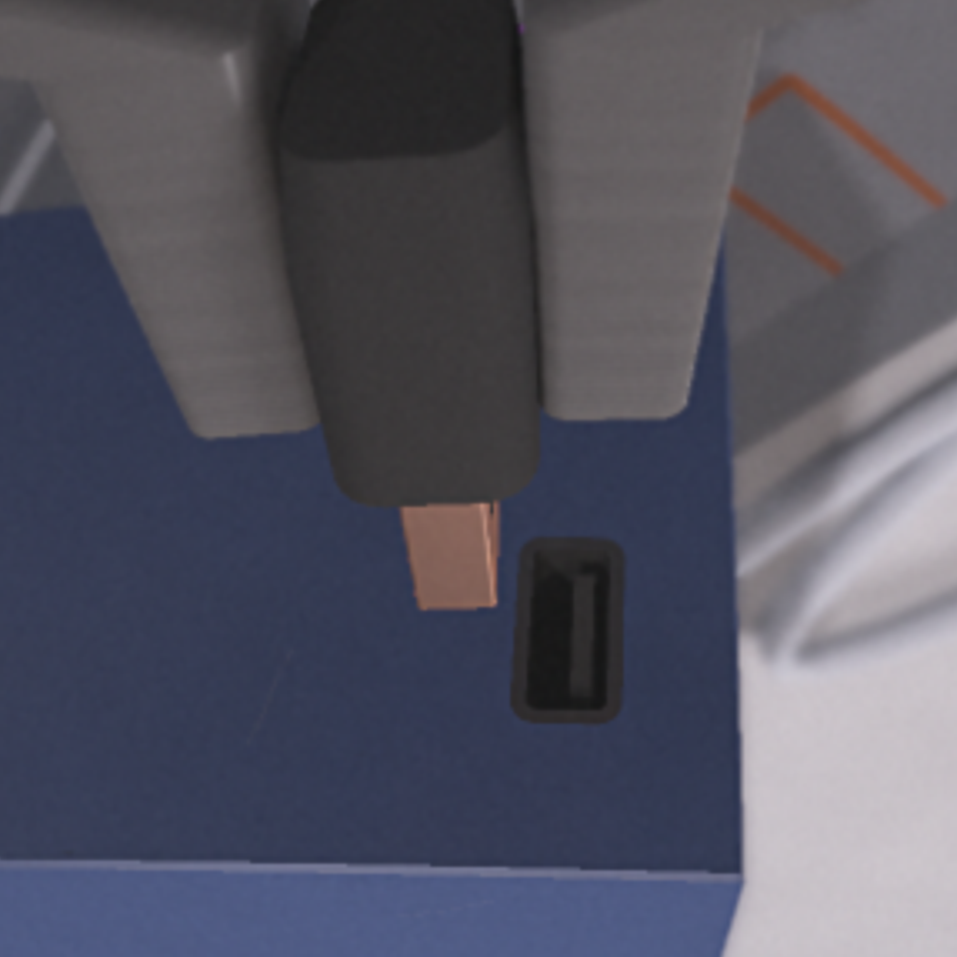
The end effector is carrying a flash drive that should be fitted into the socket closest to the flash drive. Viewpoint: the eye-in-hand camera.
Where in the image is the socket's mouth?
x=569, y=626
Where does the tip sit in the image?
x=460, y=528
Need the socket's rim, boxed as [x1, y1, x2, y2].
[524, 548, 610, 711]
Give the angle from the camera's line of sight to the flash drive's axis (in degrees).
39
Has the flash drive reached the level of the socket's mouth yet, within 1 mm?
no
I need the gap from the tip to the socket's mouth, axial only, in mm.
11.3
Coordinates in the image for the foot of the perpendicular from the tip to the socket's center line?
x=568, y=524
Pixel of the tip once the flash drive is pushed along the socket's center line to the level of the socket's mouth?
x=472, y=630
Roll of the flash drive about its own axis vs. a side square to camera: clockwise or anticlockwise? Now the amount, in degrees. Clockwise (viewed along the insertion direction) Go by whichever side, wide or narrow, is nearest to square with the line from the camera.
8° clockwise
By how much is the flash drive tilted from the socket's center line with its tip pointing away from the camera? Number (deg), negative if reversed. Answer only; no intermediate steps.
-2
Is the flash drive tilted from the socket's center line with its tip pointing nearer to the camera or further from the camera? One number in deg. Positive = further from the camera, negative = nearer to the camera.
-2
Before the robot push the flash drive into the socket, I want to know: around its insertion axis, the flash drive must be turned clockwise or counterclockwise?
Clockwise
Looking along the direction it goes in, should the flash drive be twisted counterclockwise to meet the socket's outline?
No.
